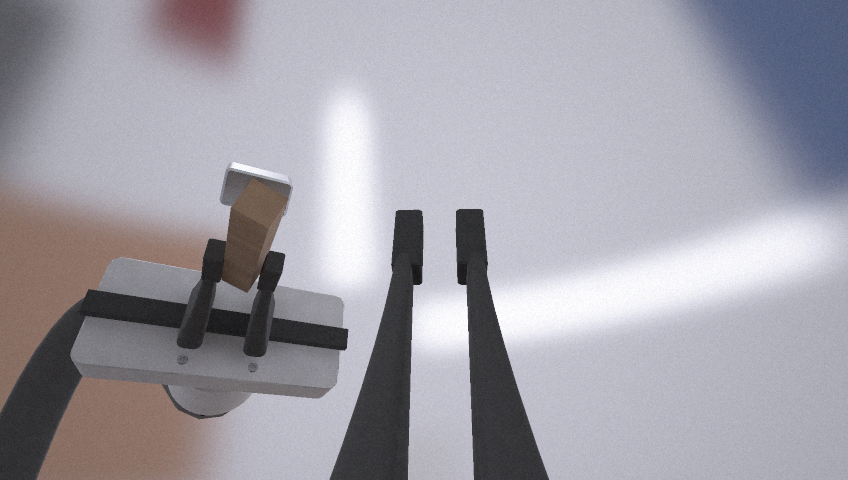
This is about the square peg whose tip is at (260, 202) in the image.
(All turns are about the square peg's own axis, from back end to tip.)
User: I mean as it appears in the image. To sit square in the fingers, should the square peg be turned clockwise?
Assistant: No
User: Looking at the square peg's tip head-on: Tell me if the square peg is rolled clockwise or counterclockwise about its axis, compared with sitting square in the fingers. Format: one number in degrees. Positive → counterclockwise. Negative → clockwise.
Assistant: -19
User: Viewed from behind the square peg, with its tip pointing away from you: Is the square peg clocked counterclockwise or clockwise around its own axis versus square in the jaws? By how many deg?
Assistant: Counterclockwise, 19 degrees
